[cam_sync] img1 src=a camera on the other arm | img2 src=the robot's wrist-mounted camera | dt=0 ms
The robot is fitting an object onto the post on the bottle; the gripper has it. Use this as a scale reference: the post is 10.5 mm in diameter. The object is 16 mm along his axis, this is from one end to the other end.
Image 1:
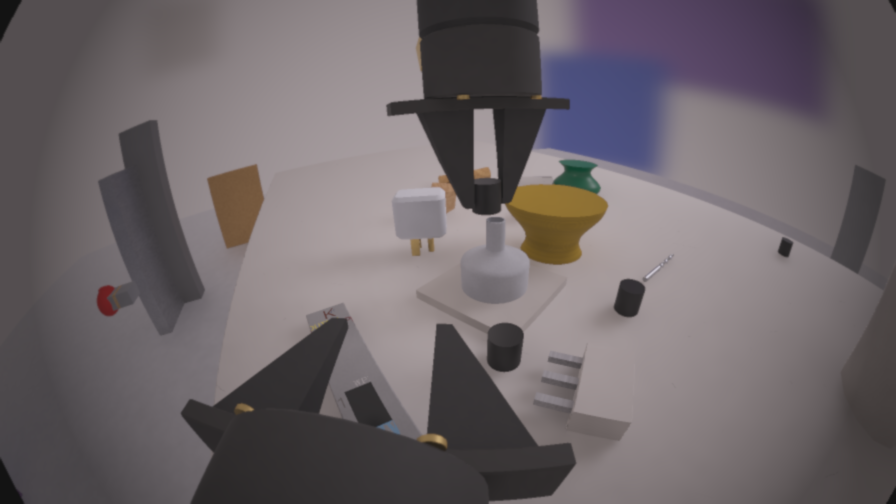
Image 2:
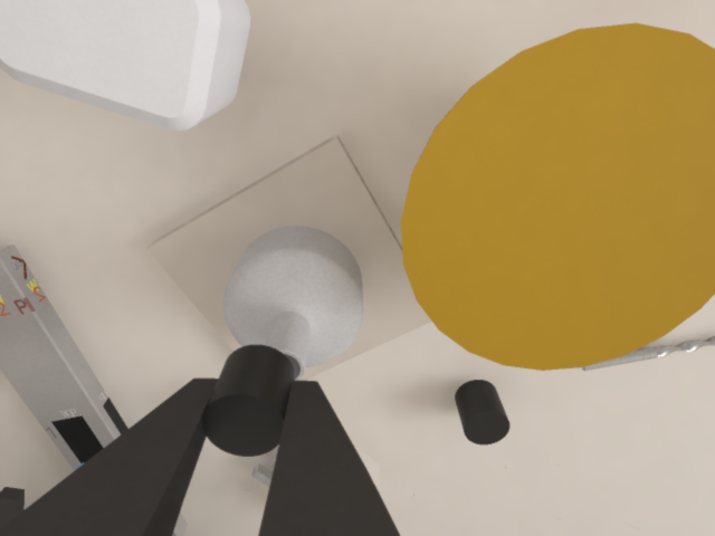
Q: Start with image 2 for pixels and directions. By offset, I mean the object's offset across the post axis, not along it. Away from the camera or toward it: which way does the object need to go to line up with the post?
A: away
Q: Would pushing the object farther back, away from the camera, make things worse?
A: No
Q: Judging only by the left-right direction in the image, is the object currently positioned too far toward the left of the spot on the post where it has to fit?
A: Yes
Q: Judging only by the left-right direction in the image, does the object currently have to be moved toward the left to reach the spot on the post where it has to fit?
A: No
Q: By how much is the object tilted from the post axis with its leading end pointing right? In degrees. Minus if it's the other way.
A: 1.0
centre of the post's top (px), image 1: (495, 219)
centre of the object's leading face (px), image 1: (486, 210)
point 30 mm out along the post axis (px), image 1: (495, 163)
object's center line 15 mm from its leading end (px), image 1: (485, 182)
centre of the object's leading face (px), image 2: (259, 373)
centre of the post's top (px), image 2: (281, 368)
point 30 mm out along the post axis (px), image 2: (258, 480)
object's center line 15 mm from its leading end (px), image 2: (244, 423)
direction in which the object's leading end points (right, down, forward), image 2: [0.00, -0.43, 0.90]
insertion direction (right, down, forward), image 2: [-0.01, -0.45, 0.89]
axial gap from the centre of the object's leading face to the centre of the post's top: 4.7 mm
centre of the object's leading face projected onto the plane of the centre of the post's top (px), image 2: (263, 359)
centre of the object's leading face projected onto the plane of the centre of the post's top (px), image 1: (486, 219)
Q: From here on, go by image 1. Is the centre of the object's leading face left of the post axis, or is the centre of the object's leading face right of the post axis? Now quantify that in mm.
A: left, 4.8 mm
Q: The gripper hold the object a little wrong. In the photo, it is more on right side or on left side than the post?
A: Left side
